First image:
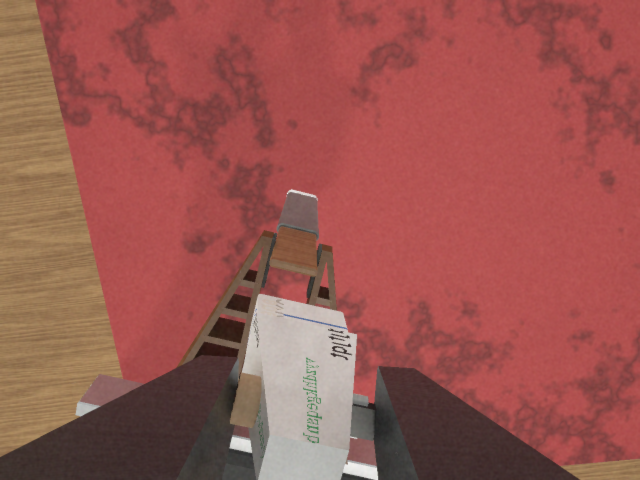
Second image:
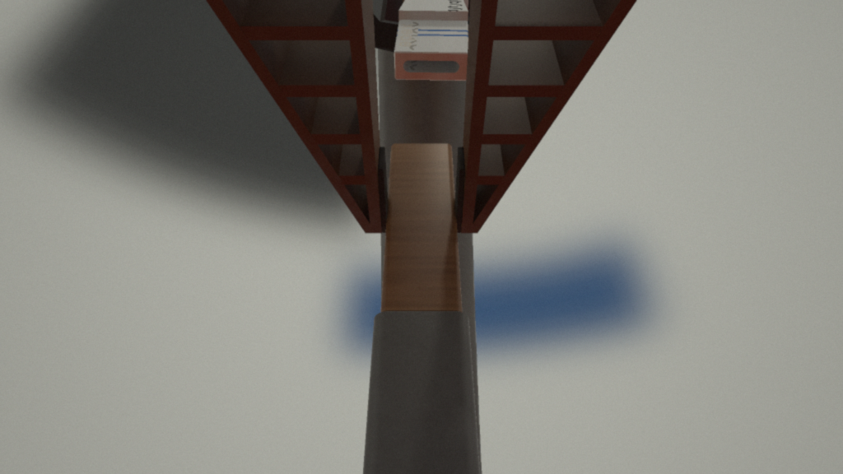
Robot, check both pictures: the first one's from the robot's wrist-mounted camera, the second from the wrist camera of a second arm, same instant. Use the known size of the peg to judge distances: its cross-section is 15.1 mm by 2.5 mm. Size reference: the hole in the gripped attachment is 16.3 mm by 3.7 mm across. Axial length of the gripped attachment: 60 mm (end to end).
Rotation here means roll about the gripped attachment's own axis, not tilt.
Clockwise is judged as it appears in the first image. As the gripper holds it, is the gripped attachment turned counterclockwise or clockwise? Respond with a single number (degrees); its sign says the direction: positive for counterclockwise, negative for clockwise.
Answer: -11
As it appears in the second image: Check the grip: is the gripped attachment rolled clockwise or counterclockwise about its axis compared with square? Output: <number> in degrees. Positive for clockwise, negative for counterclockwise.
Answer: -11
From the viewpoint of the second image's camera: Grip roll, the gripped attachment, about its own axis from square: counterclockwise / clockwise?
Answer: Counterclockwise
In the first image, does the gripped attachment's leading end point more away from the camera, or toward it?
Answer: Away
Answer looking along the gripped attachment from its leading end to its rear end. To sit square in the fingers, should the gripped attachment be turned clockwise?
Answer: Yes
